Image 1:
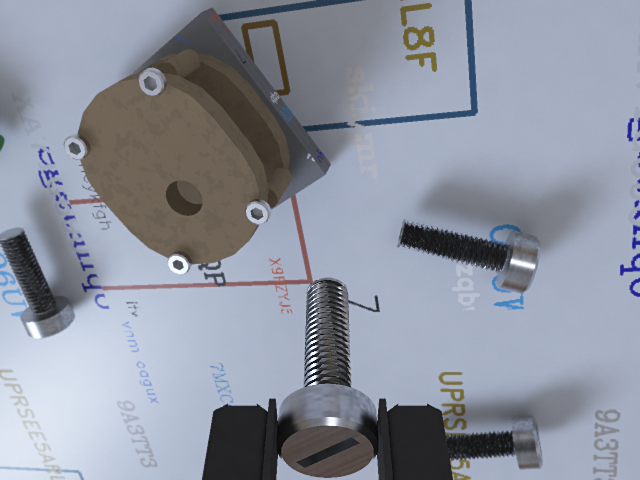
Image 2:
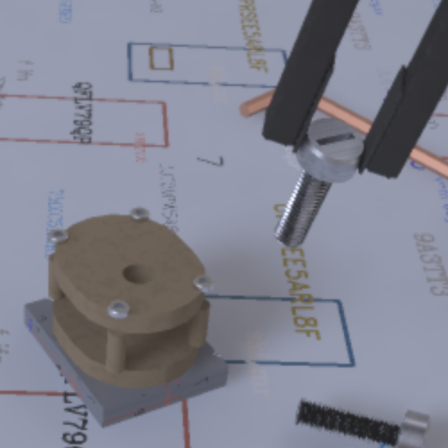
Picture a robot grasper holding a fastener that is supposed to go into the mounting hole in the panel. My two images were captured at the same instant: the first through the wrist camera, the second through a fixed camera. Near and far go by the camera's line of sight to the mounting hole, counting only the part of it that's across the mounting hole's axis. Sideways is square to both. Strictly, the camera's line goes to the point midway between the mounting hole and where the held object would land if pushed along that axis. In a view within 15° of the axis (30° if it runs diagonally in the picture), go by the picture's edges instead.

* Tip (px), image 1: (327, 291)
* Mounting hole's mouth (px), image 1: (184, 198)
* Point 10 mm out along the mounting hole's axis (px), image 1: (165, 217)
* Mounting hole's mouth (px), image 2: (138, 274)
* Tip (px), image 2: (288, 236)
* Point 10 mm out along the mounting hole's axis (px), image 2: (140, 243)
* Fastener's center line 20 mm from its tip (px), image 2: (315, 181)
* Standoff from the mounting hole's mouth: 22 mm
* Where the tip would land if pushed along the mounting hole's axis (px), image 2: (277, 306)
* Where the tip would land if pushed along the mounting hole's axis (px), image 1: (347, 236)
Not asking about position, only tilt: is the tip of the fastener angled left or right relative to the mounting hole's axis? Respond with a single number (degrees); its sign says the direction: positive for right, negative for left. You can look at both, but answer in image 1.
-15
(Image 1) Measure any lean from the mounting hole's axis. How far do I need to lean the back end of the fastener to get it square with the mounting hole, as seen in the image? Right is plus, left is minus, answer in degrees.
-15°
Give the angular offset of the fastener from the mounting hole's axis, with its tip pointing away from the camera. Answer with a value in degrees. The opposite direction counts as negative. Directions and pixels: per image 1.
-3
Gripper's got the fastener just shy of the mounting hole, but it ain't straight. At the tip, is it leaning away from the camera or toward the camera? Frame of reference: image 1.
Toward
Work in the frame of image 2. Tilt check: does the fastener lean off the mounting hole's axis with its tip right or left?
Left
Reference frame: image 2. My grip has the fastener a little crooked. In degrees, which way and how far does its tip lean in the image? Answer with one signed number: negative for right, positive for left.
11°
